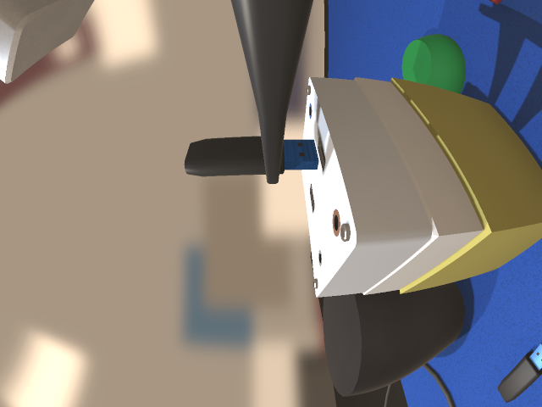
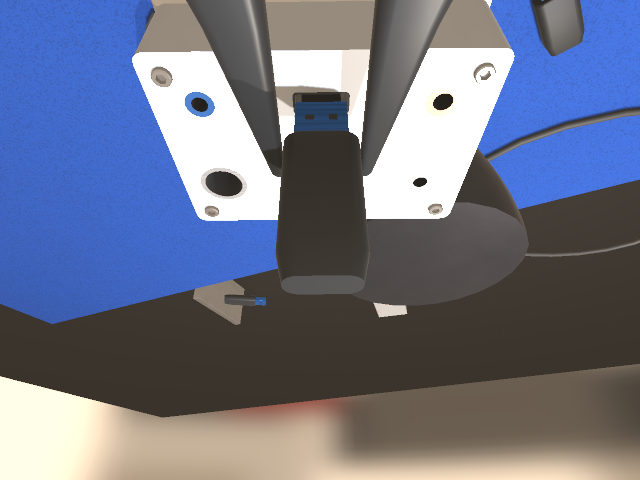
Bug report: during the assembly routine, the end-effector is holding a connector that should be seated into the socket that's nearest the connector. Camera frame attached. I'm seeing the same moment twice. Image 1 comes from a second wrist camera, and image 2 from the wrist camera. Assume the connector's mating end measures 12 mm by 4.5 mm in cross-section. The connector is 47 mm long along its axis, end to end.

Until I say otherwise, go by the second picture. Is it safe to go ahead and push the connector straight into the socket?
Yes. It's lined up and straight, so push it straight in.
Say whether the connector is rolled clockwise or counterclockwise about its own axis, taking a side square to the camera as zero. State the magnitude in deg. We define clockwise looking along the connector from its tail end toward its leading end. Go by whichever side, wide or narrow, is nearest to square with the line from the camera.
0.0°
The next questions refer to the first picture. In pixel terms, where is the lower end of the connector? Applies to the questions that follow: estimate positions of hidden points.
(315, 154)
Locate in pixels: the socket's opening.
(321, 153)
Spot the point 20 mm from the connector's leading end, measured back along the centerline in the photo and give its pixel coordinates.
(261, 154)
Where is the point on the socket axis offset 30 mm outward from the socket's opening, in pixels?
(239, 155)
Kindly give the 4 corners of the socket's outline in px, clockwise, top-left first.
(319, 138), (325, 160), (323, 170), (318, 147)
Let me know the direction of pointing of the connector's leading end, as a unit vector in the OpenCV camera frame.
[1.00, -0.02, 0.00]
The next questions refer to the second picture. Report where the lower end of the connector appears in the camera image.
(321, 109)
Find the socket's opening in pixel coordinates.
(321, 103)
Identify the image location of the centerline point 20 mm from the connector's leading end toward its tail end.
(321, 169)
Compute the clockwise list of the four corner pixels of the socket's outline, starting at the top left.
(294, 94), (347, 93), (346, 111), (295, 112)
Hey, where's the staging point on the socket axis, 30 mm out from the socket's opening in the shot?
(322, 198)
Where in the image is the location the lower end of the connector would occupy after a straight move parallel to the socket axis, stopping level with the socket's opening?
(321, 103)
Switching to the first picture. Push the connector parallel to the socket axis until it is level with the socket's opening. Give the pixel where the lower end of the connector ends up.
(321, 154)
